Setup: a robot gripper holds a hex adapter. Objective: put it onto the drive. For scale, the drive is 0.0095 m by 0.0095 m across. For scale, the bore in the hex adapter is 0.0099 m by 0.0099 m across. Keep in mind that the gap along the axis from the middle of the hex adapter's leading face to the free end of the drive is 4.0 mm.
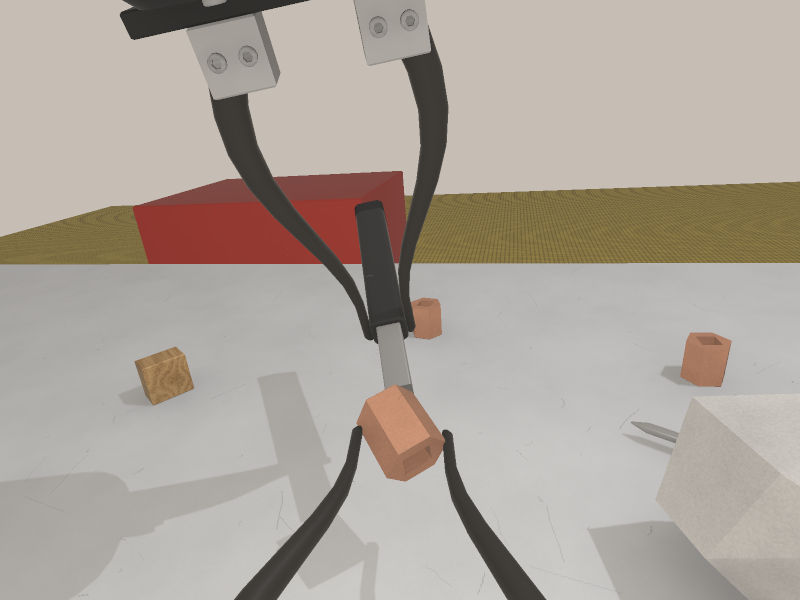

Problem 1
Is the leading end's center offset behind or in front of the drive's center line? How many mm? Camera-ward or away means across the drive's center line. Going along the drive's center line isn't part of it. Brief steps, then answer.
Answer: Leading end at (384, 406), drive at (399, 393)
Gap along the axis ≈ 4.0 mm
Pushed straight on, it lands at (383, 396)
Its miss has a component of 0.6 px away from the viewer
Scale that way ≈ 1.55 px/mm
Offset = 0.6 / 1.55 = 0.4 mm
Answer: behind, 0.4 mm
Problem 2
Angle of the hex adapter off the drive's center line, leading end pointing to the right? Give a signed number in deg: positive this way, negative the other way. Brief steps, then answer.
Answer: Leading end at (384, 406)
20 mm back along its center line: (413, 452)
If it were straight, that would be at (391, 461)
The difference has a component of 22.2 px to the right
At about 3.13 px/mm, that's 22.2 / 3.13 = 7.1 mm
Its tail end leans asin(7.1 / 20) = 21° that way, so its leading end points to the left
Answer: -21
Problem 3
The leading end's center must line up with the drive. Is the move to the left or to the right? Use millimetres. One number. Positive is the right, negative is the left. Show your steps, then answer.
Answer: Leading end at (384, 406), drive at (399, 393)
Gap along the axis ≈ 4.0 mm
Pushed straight on, it lands at (383, 396)
Its miss has a component of 17.1 px to the left
Scale that way ≈ 2.83 px/mm
Offset = 17.1 / 2.83 = 6.0 mm
Answer: 6.0
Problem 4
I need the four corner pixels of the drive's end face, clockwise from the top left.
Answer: (384, 389), (411, 383), (414, 398), (389, 403)
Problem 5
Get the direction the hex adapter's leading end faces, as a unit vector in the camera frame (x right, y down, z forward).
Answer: [-0.48, -0.59, 0.65]
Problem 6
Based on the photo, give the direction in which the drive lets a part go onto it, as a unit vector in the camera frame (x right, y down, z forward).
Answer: [-0.14, -0.71, 0.69]
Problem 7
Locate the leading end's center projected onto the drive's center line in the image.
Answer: (401, 403)
